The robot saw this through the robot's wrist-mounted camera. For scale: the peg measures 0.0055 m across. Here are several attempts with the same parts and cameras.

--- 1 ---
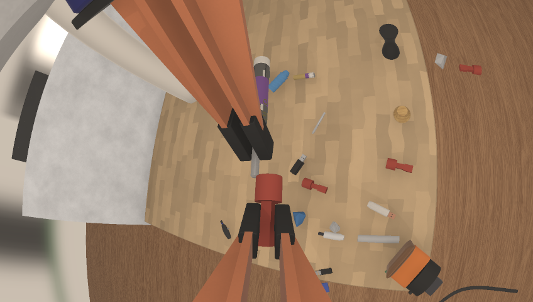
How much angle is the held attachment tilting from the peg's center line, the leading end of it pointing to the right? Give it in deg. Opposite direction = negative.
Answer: 0.0

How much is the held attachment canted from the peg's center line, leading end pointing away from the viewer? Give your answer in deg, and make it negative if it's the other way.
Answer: 0.0

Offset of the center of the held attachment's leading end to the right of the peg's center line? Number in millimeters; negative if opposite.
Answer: 9.5

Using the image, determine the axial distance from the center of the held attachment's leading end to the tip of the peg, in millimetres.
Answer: 0.5 mm

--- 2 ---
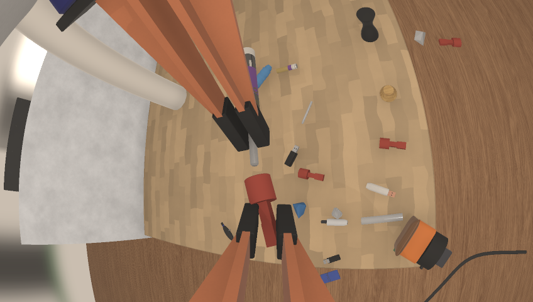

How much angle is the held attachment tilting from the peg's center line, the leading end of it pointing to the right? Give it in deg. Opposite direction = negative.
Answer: -9.3

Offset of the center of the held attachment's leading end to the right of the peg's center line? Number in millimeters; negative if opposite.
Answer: 1.0

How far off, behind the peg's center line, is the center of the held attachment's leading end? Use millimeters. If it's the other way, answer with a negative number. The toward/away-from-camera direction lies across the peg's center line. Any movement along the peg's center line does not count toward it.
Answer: -0.7

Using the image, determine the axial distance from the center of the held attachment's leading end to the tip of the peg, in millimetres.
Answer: 8.4 mm

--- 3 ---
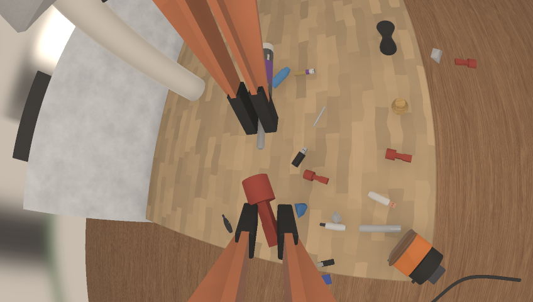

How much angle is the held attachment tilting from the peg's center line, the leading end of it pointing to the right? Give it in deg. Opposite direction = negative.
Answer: -20.9

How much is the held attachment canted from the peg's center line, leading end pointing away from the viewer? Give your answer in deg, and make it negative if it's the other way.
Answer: -0.7

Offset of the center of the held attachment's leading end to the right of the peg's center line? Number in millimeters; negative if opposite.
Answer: -2.7

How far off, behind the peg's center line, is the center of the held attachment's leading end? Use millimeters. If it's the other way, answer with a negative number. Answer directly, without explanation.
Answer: -5.6

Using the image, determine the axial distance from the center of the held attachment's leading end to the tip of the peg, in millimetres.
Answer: 22.9 mm

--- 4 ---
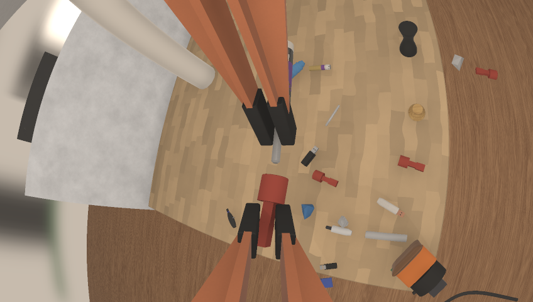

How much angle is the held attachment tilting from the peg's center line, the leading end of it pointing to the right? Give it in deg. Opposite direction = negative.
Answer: 4.8

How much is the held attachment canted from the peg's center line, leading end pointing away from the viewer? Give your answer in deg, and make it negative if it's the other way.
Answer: -2.7

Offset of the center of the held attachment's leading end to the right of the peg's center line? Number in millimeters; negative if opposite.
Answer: 0.8

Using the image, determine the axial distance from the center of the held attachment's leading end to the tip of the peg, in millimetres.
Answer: 8.7 mm
